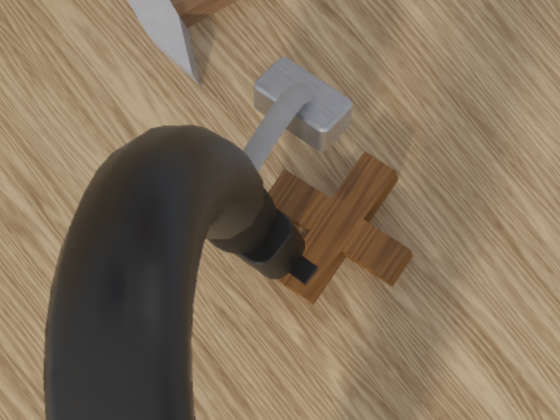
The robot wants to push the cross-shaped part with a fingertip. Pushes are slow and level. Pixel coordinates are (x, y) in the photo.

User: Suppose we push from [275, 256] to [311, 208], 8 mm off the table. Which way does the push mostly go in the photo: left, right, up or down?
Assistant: up

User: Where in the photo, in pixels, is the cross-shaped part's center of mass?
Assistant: [338, 228]

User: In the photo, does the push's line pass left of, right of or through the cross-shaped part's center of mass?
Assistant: Left of it

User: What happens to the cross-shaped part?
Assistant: It slides, and turns clockwise by about 20° (seen from above).
